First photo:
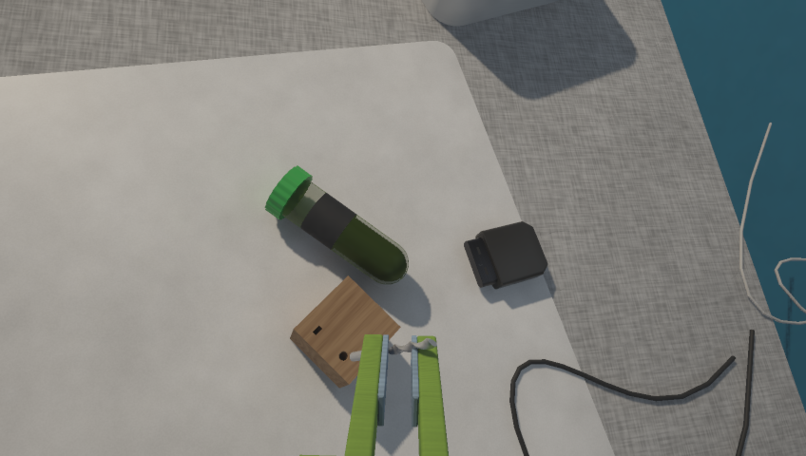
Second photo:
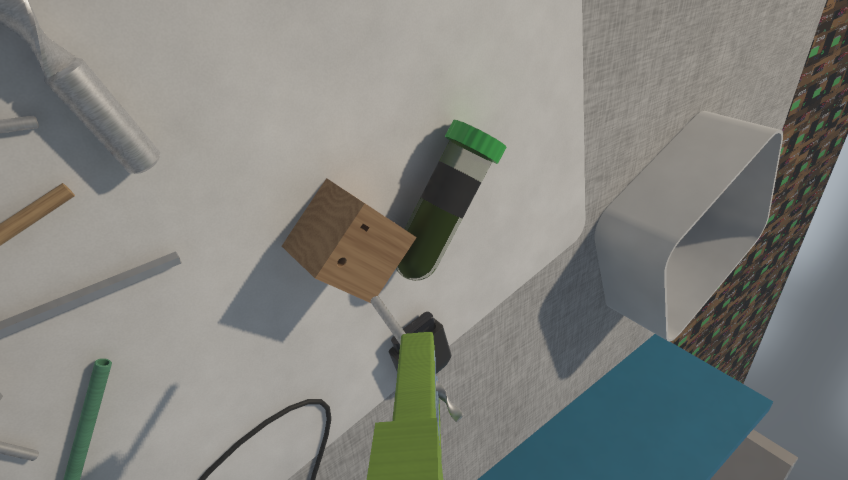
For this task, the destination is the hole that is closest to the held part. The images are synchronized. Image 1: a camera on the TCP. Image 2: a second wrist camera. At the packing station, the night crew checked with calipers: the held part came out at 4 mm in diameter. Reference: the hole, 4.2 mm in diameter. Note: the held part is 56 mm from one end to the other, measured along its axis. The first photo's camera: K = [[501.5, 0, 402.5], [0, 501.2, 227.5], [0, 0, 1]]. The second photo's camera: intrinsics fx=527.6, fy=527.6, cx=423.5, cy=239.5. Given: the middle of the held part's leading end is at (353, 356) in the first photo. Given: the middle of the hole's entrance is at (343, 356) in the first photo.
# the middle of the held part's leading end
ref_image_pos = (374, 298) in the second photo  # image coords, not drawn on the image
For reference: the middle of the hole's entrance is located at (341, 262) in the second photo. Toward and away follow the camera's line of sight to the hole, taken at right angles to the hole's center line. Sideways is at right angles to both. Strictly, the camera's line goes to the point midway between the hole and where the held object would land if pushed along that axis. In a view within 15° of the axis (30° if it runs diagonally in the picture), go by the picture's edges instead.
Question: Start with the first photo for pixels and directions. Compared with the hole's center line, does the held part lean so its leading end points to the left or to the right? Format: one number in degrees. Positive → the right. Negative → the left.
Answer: -20
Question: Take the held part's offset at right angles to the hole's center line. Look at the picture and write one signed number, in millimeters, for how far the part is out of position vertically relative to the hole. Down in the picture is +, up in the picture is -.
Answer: +3.6 mm
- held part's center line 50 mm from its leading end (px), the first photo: (423, 344)
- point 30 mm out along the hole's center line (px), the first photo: (354, 348)
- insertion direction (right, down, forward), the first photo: [-0.26, 0.34, 0.90]
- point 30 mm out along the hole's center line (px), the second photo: (381, 295)
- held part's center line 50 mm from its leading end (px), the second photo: (450, 405)
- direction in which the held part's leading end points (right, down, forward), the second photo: [-0.57, -0.68, 0.47]
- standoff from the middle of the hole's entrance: 30.5 mm
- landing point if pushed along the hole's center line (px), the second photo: (334, 264)
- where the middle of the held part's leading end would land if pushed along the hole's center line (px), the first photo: (342, 363)
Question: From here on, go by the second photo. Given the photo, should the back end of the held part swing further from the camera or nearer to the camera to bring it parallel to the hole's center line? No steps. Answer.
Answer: nearer
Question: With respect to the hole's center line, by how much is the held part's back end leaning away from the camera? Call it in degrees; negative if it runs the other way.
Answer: 16
